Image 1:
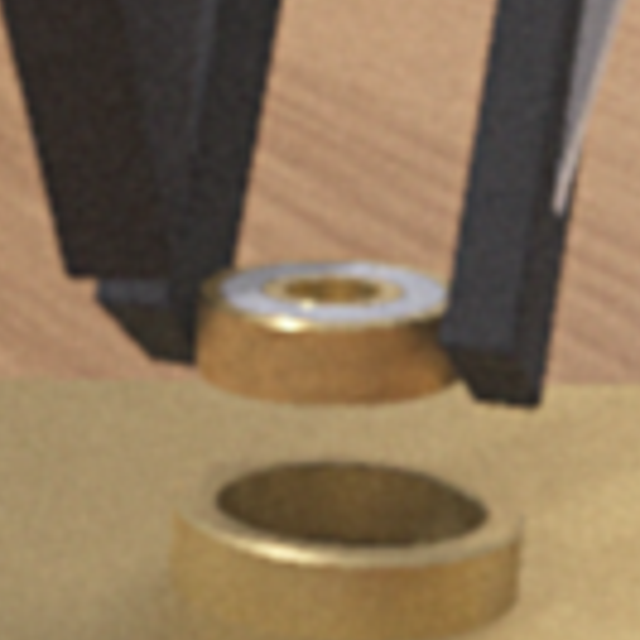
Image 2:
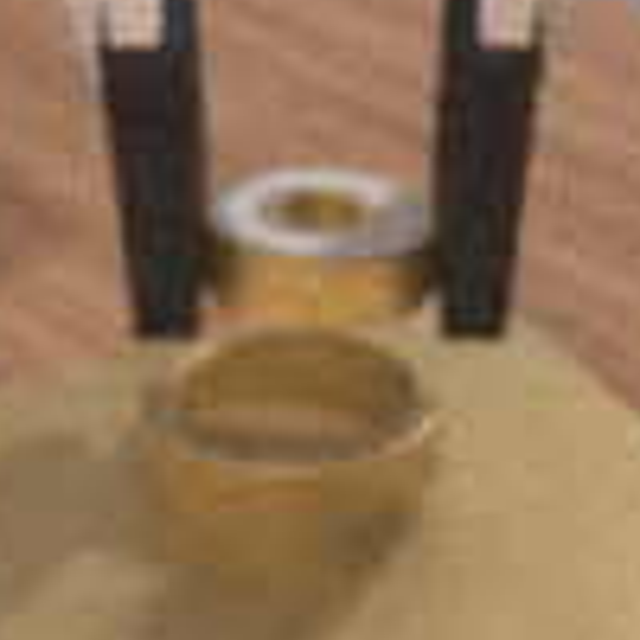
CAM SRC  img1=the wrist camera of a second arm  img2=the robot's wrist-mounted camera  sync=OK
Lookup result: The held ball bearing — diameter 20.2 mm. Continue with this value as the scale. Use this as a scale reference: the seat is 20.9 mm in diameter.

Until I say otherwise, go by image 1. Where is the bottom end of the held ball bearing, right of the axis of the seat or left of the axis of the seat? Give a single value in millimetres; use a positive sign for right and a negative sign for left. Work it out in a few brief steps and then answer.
Lower end at (331, 369), seat at (350, 503)
Gap along the axis ≈ 10.6 mm
Pushed straight in, it lands at (320, 502)
Its miss has a component of 29.9 px left
Scale that way ≈ 13.05 px/mm
Offset = 29.9 / 13.05 = 2.3 mm
So: -2.3
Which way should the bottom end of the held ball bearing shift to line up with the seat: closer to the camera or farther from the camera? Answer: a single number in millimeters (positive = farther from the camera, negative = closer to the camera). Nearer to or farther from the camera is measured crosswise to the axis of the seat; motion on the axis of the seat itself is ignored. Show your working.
Image 1: lower end at (331, 369), seat at (350, 503)
Image 2: lower end at (317, 276), seat at (293, 387)
Let g be the gap along the axis, d the offset away from image 1's camera, and s the offset to the right in image 1
s ≈ -2.3 mm
In image 1 it looks 10.0 mm out along the axis: 0.95 g + 0.3 d = 10.0
In image 2 it looks 9.5 mm out along the axis: 0.87 g - 0.49 d - 0.09 s = 9.5
Solving: g = 10.6 mm, d = -0.2 mm
So: 0.2
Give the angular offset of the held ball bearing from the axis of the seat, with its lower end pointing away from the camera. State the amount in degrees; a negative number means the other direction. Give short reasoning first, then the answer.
If it were straight, the held ball bearing would be seen about 74° from end-on
It's seen about 74° from end-on
Its rear end leans 74 - 74 = 0°
So: 0
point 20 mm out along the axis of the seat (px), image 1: (370, 251)
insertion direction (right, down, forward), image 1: [-0.09, 0.98, 0.19]
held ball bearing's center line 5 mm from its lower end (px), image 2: (320, 224)
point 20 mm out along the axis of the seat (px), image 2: (291, 181)
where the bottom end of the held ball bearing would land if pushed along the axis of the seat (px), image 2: (318, 383)
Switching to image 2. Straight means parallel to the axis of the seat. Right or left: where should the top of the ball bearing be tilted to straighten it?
left
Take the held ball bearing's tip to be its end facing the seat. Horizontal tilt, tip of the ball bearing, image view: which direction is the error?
Left
